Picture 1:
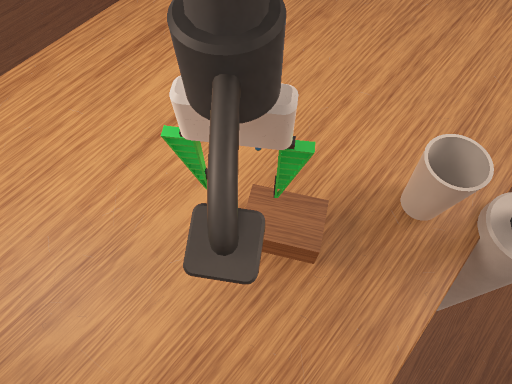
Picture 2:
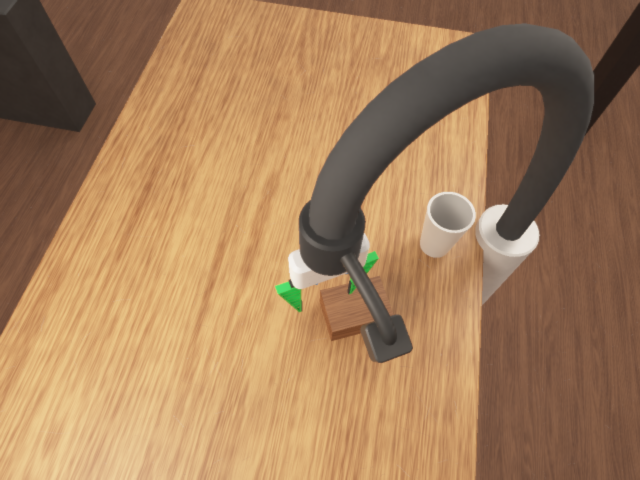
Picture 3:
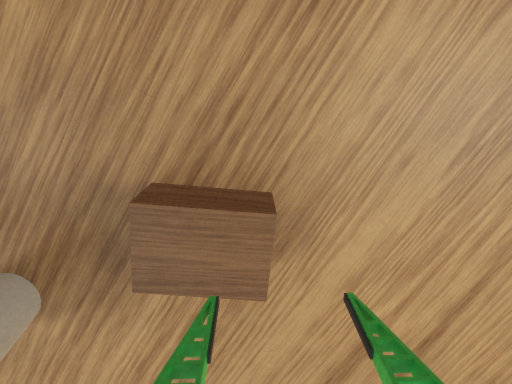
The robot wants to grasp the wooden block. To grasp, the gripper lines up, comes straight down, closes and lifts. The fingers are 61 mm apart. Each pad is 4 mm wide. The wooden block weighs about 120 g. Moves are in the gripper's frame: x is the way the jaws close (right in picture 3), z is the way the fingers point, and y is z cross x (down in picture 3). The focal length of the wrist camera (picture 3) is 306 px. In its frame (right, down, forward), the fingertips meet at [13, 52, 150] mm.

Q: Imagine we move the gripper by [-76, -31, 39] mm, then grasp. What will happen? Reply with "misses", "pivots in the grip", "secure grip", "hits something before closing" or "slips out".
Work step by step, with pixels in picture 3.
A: Open fingertips: [90, 214] and [196, 211]
Their height above the table: 39 mm
Way in: a finger hits the wooden block at [197, 210].
Answer: hits something before closing

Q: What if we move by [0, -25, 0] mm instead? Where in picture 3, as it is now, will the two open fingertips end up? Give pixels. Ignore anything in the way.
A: [216, 254] and [347, 251]

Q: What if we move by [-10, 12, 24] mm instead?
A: [207, 290] and [313, 288]

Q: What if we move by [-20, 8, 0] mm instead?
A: [180, 314] and [302, 311]

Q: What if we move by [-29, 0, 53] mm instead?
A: [182, 249] and [276, 247]

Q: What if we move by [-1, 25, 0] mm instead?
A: [220, 341] and [338, 338]

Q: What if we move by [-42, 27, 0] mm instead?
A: [139, 346] and [258, 343]

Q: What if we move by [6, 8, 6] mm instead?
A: [233, 305] and [351, 302]

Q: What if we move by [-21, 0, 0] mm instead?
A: [176, 300] and [301, 297]
